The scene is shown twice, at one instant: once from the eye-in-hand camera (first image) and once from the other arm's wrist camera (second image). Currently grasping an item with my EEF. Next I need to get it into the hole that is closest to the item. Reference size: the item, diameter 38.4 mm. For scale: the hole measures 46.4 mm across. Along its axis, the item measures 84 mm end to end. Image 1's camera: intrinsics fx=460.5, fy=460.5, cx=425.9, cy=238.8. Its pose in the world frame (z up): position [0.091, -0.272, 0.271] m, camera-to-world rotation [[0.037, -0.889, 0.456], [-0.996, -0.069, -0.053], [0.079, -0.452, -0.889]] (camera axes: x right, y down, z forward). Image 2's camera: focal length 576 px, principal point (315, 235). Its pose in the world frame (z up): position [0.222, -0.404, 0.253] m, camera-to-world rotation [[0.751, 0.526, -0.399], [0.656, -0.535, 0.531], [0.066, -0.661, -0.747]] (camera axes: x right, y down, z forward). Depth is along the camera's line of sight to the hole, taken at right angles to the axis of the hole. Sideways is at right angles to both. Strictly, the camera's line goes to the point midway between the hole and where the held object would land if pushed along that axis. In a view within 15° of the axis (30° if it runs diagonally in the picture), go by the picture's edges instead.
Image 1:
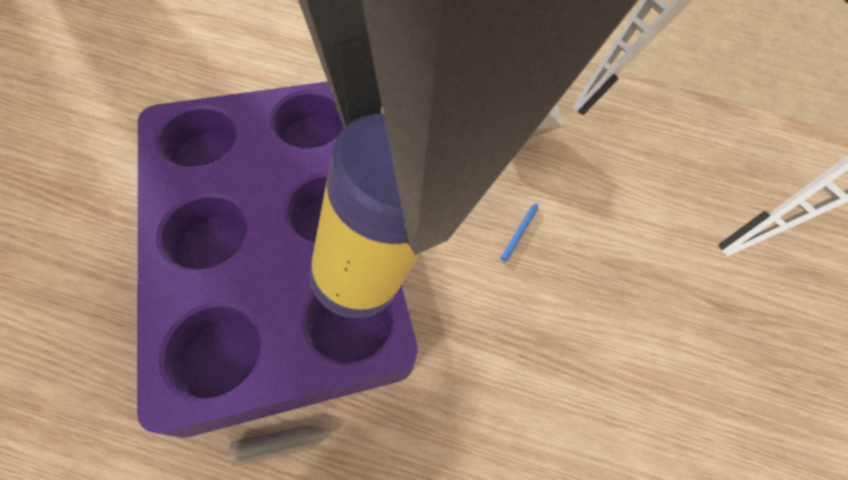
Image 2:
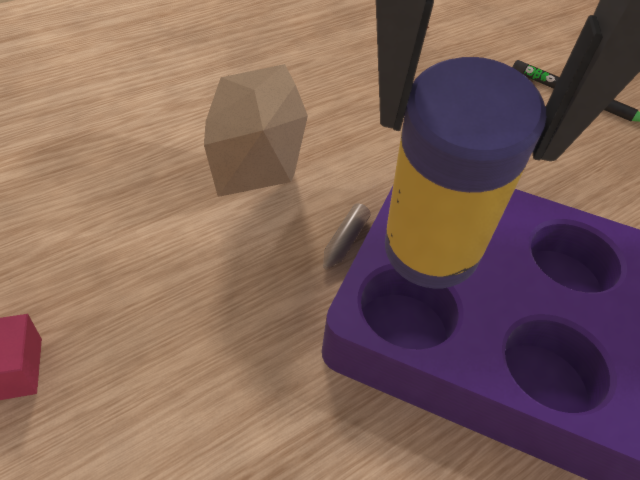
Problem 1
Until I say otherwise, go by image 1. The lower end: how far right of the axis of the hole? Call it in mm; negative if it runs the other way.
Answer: +5.9
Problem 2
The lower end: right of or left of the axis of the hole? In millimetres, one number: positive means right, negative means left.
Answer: +5.9
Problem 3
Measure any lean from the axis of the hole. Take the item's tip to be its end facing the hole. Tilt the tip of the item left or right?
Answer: Right
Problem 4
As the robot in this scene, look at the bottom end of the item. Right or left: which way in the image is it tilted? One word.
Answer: left
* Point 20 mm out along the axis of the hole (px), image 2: (418, 278)
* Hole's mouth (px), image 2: (410, 304)
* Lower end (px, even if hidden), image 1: (354, 278)
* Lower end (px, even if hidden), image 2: (432, 247)
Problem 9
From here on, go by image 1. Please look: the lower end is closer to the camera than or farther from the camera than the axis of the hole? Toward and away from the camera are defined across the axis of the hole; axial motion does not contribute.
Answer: Farther
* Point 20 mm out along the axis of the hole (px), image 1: (346, 305)
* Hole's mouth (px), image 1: (349, 317)
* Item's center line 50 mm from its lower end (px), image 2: (454, 173)
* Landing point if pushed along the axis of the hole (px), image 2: (409, 314)
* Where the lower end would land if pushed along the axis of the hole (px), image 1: (359, 312)
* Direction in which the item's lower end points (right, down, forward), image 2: [0.03, 0.50, 0.87]
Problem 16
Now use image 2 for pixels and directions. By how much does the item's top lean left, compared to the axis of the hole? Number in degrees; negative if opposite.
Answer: +1
